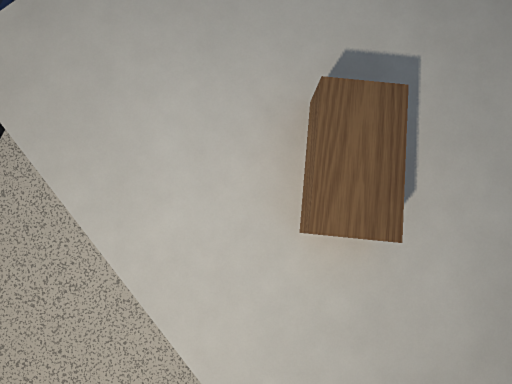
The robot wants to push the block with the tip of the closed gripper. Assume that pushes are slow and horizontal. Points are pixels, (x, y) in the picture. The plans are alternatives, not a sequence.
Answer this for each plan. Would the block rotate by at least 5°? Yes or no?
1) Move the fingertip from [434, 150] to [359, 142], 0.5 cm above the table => Yes
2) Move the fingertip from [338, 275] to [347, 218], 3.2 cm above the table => No
